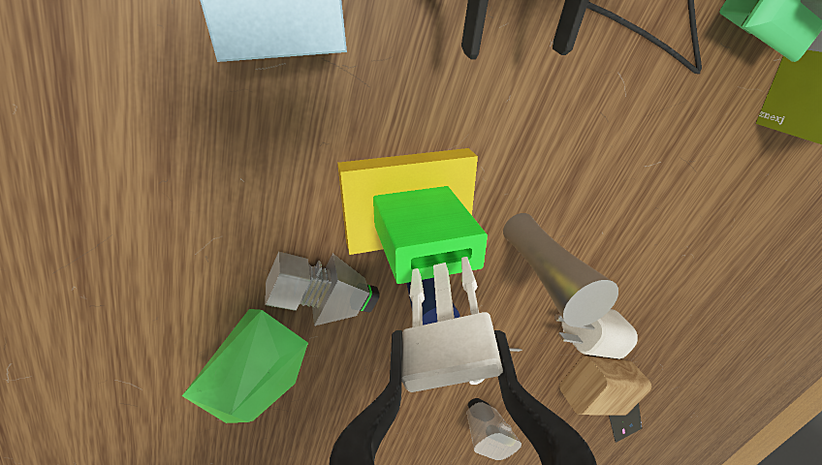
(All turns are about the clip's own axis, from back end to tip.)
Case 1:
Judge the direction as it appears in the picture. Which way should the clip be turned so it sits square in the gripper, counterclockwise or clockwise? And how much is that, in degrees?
17° clockwise

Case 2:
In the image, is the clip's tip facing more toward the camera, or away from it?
away

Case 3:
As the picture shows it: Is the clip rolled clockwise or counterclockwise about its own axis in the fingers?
counterclockwise

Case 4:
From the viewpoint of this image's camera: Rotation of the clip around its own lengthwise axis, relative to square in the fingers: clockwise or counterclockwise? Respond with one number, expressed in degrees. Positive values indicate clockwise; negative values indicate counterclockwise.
-17

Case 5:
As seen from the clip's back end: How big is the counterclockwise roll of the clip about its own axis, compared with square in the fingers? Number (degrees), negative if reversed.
17
